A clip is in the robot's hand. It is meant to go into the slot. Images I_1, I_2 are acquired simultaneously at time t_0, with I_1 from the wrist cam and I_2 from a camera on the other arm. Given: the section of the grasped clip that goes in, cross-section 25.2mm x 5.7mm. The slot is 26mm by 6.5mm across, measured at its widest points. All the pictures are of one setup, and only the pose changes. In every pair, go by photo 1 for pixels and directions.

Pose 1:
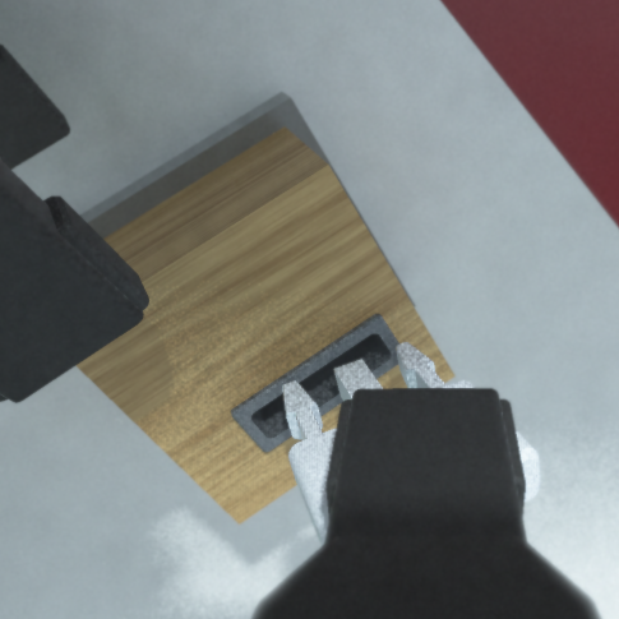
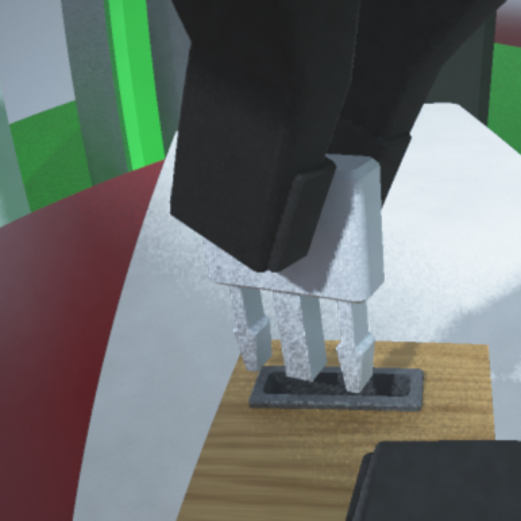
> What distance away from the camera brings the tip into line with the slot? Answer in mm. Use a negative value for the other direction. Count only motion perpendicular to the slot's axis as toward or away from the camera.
0.9
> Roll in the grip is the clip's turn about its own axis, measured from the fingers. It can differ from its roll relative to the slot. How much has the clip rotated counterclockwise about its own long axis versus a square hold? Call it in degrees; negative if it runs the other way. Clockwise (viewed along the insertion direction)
8
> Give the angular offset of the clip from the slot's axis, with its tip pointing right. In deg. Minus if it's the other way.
-2
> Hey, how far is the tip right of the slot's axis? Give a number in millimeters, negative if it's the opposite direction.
4.9
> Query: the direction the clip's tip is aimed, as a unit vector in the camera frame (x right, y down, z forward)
[-0.41, -0.38, 0.83]

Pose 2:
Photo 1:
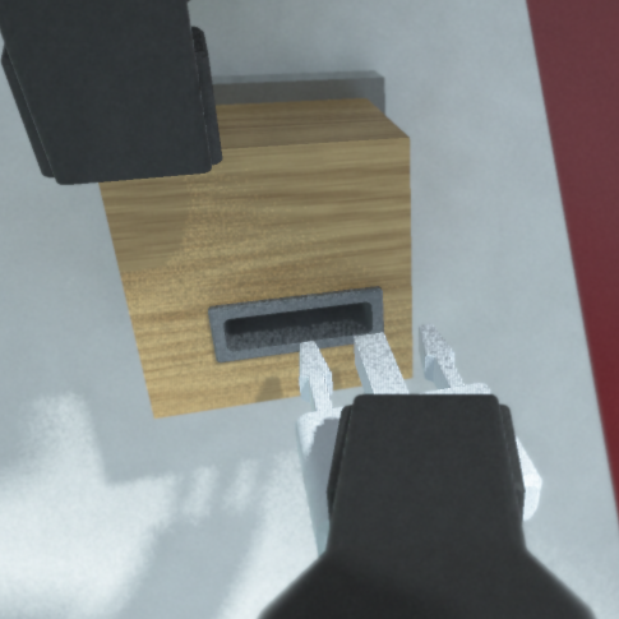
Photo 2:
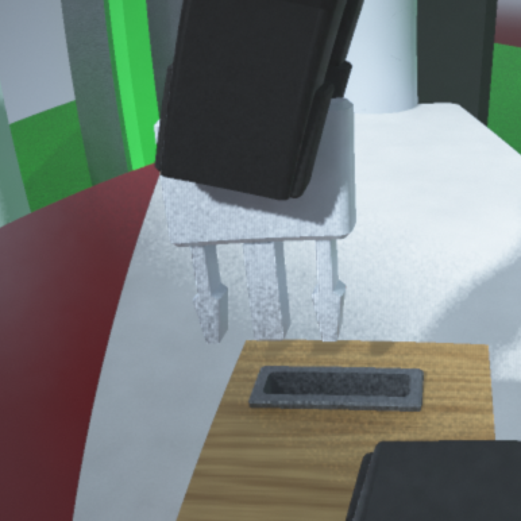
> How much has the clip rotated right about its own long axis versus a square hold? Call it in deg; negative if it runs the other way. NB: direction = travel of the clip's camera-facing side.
0
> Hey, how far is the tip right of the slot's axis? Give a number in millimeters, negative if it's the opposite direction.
10.0
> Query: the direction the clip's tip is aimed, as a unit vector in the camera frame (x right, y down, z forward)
[-0.30, -0.54, 0.78]

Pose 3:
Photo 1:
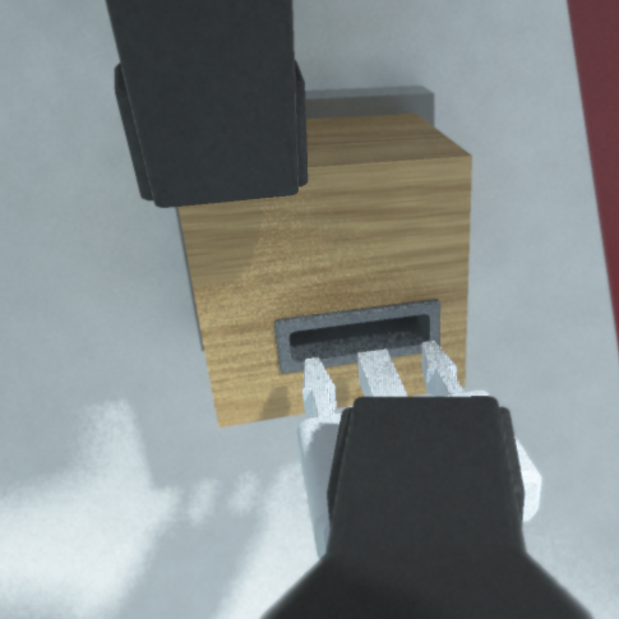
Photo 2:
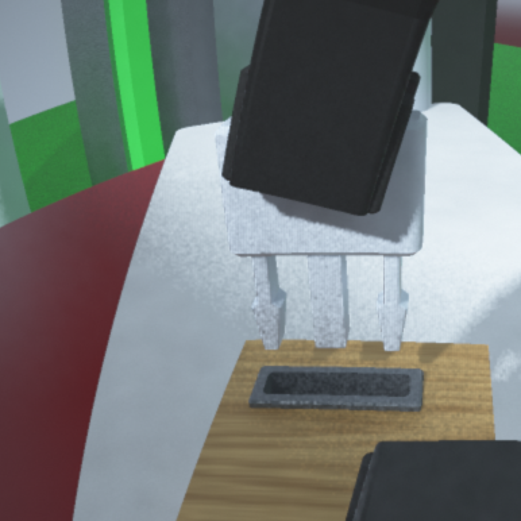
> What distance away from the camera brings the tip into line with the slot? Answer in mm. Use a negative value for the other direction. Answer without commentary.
0.0
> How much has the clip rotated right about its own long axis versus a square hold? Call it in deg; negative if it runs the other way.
0
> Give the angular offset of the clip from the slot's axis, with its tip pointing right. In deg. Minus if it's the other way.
0
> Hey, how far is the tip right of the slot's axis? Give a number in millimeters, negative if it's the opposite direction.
0.0
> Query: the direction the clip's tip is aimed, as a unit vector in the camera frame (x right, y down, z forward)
[-0.28, -0.45, 0.85]

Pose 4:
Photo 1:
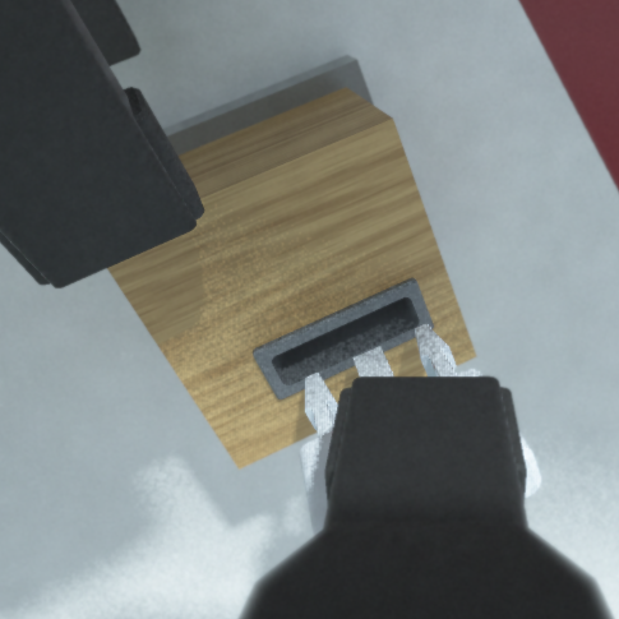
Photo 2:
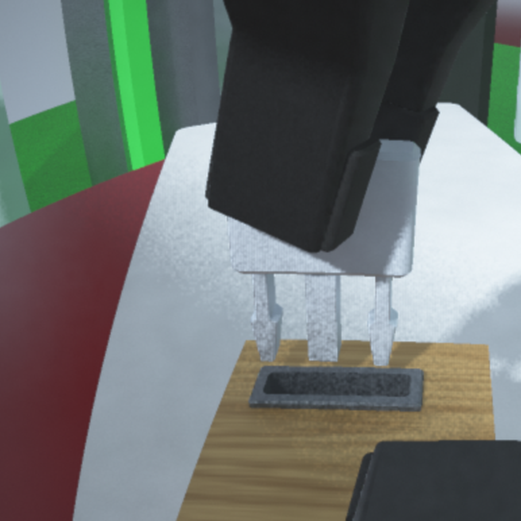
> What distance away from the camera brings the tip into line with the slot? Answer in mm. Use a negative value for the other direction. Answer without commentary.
-3.9
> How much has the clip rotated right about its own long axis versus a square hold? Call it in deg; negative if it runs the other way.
-19
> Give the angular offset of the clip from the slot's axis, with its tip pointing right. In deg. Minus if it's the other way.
2
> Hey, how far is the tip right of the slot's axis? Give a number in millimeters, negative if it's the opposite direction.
2.3
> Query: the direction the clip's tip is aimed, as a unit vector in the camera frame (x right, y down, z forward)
[-0.28, -0.45, 0.85]

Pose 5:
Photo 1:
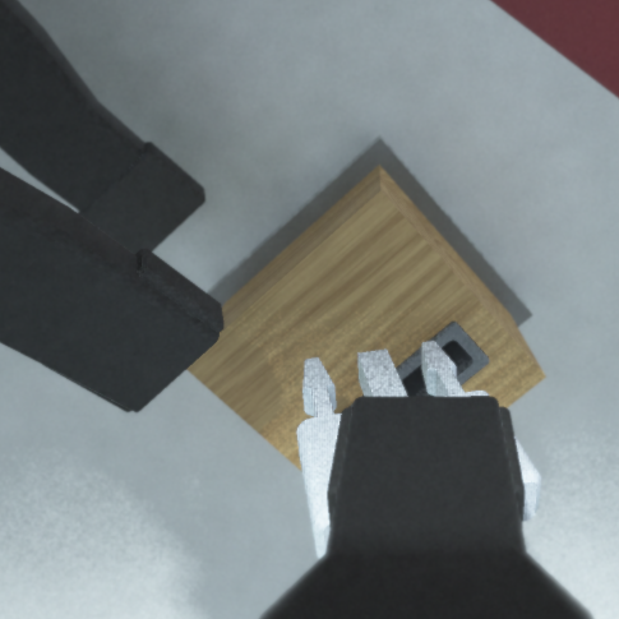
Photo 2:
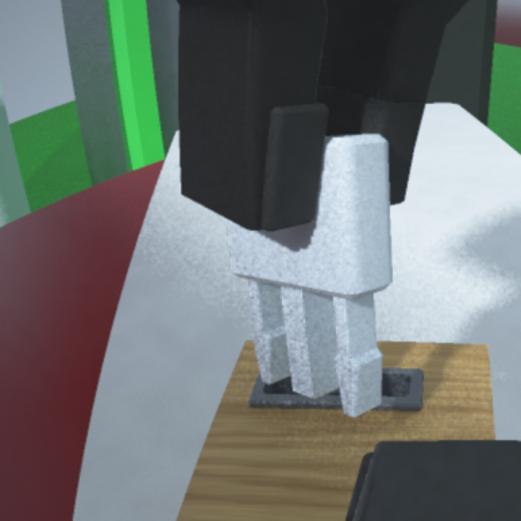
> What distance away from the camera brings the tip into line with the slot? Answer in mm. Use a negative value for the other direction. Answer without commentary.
9.9
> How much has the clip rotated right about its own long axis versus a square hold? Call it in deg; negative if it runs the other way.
0
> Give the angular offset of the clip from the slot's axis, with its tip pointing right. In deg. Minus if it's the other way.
-11
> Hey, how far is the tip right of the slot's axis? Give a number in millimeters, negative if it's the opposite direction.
-6.8
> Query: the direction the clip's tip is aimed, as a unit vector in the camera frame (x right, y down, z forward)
[-0.28, -0.45, 0.85]
